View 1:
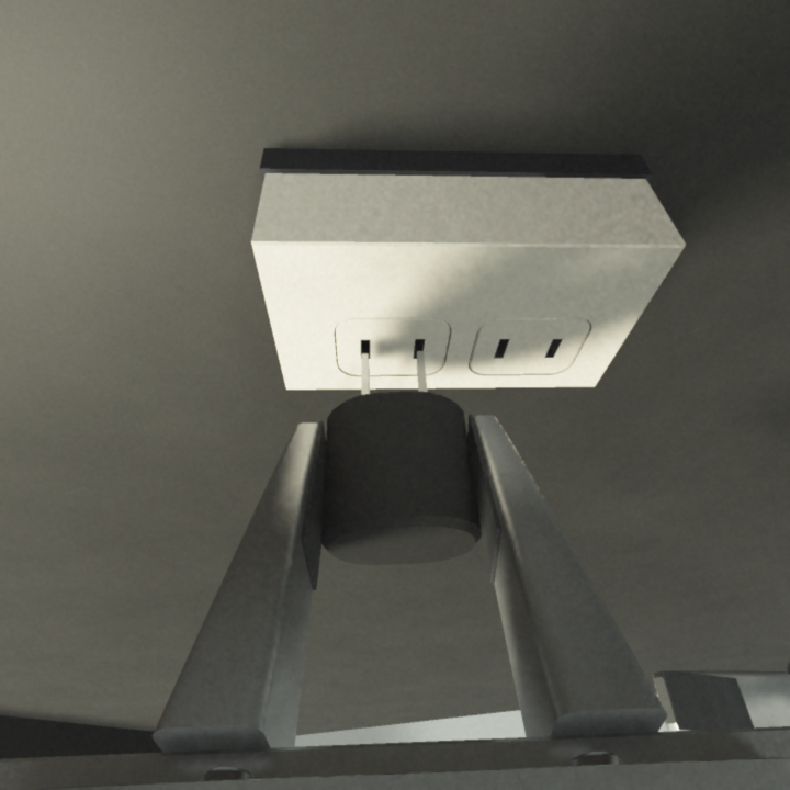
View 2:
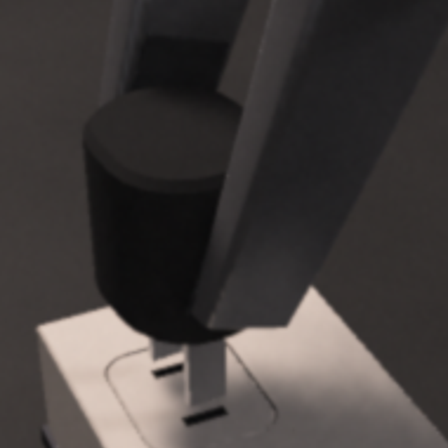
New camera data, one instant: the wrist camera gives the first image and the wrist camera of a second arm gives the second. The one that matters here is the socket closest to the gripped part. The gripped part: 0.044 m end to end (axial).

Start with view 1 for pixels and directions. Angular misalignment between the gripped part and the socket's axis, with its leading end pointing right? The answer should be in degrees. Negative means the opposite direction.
0
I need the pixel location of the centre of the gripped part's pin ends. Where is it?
(392, 359)
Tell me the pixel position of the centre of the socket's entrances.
(392, 349)
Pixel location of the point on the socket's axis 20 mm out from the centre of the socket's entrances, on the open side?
(395, 421)
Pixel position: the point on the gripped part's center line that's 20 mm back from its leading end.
(396, 434)
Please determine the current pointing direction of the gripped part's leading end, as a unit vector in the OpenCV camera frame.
[-0.04, -0.81, 0.59]
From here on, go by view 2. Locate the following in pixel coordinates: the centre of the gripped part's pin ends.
(187, 376)
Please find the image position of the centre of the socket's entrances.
(189, 392)
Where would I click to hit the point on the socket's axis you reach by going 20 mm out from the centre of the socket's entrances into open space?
(184, 288)
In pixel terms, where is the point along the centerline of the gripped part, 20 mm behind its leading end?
(183, 271)
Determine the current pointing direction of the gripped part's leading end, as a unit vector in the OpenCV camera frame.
[0.06, 0.79, 0.62]
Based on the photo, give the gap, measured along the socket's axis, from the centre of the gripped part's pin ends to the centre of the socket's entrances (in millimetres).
3 mm
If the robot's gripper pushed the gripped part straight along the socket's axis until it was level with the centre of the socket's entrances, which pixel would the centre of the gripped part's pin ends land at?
(188, 392)
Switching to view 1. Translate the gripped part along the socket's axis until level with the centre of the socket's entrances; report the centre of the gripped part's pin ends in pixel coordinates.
(392, 349)
